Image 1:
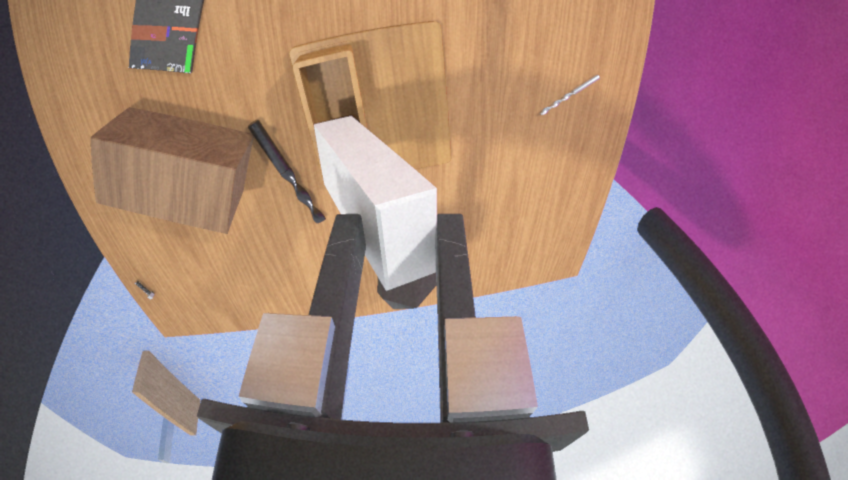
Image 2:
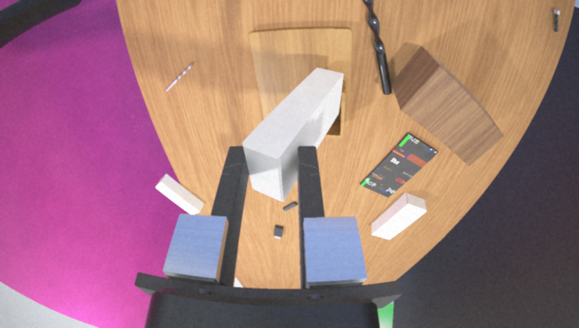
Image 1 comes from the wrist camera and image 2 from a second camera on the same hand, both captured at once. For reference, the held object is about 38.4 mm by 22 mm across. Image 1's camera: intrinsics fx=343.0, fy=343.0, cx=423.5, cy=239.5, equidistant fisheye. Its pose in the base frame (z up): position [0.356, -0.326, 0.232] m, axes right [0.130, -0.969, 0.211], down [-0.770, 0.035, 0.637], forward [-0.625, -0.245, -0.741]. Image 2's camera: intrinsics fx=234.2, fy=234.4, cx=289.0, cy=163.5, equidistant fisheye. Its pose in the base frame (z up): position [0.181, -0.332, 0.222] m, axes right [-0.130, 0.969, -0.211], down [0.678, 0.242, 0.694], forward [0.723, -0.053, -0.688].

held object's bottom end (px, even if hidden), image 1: (336, 150)
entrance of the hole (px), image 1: (330, 97)
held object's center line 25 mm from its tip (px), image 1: (348, 165)
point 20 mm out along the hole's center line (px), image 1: (329, 108)
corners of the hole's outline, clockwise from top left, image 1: (298, 68), (347, 56), (361, 126), (316, 137)
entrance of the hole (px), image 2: (326, 116)
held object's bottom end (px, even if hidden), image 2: (328, 90)
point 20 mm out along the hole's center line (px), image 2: (324, 128)
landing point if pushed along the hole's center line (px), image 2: (329, 86)
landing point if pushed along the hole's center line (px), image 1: (336, 145)
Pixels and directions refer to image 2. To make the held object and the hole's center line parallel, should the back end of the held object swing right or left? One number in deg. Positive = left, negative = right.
-15
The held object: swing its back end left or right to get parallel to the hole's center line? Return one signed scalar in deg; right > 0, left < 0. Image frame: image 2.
15
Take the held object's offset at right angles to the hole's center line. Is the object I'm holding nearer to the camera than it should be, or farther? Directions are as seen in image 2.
It's nearer than it should be.
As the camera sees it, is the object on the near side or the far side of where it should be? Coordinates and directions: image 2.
the near side
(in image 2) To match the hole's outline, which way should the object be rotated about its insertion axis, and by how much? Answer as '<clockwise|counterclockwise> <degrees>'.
counterclockwise 6
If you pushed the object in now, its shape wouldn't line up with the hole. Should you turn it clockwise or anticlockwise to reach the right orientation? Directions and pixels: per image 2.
Turn it anticlockwise.
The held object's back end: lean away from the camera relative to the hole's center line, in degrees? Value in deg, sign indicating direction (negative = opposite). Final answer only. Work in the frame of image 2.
4
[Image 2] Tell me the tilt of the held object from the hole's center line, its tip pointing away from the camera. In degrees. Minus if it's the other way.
-4
